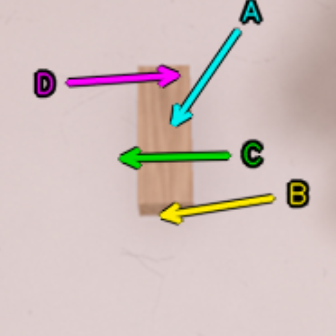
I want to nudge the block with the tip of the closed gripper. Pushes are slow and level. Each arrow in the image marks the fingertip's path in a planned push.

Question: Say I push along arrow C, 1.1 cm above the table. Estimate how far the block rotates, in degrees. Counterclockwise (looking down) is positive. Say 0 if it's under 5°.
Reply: -54
